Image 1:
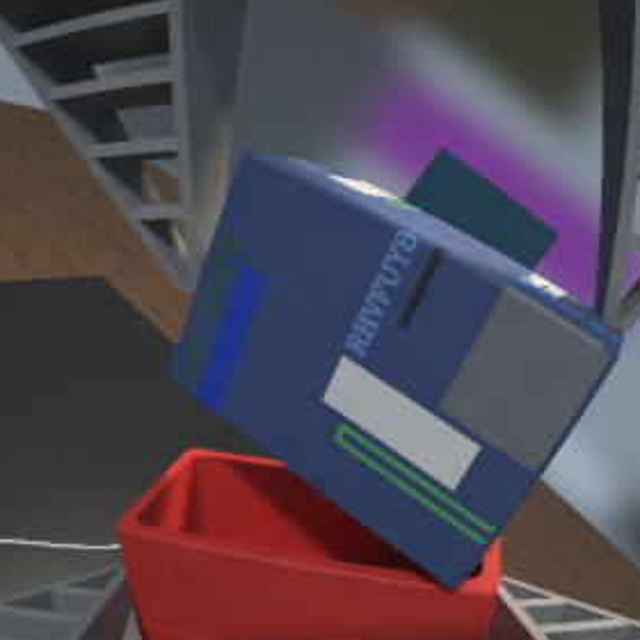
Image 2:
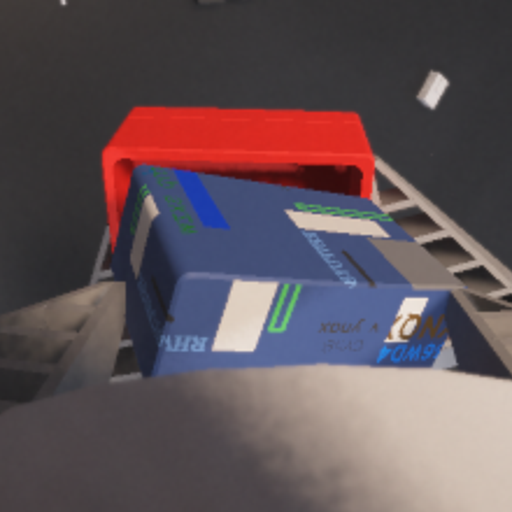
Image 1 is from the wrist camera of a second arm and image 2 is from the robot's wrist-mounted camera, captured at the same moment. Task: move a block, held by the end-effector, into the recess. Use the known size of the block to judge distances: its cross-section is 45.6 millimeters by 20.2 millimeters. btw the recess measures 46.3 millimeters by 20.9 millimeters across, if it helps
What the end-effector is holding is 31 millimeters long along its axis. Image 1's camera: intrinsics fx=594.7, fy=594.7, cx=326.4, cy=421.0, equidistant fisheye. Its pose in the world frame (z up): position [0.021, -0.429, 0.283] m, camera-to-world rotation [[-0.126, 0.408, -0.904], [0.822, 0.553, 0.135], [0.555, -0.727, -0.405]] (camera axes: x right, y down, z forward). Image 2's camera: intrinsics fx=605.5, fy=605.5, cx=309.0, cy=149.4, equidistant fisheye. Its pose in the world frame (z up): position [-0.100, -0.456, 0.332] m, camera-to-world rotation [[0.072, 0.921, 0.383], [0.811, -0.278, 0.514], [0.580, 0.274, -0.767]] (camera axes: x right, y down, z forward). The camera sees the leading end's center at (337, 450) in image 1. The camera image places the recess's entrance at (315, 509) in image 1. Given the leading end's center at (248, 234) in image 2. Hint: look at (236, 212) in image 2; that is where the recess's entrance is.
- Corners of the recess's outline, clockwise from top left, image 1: (195, 453), (485, 493), (482, 581), (130, 521)
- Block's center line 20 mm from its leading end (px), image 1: (402, 317)
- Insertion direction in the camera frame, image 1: [-0.02, 0.91, 0.41]
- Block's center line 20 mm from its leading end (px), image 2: (293, 300)
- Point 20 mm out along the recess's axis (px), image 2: (228, 272)
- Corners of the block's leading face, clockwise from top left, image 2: (136, 164), (370, 200), (336, 286), (111, 269)
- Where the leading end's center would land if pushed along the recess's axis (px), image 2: (250, 209)
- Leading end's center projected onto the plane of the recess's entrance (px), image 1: (335, 509)

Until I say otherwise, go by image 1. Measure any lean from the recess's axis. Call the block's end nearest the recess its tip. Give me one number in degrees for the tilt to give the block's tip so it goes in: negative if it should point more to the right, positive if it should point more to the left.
-21°

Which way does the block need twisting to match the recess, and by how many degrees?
Counterclockwise, 17°

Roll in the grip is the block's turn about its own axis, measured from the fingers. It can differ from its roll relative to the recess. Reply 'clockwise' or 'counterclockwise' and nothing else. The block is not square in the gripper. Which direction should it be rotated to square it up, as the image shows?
counterclockwise

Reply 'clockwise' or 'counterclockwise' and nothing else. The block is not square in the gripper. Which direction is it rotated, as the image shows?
clockwise

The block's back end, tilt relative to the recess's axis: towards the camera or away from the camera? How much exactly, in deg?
6° towards

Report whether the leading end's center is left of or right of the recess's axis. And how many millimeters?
2.7 mm right

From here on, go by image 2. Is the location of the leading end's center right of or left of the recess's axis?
Right

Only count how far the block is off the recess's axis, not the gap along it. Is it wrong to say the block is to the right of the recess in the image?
No

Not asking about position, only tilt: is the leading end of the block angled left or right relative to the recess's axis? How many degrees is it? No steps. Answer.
22° left
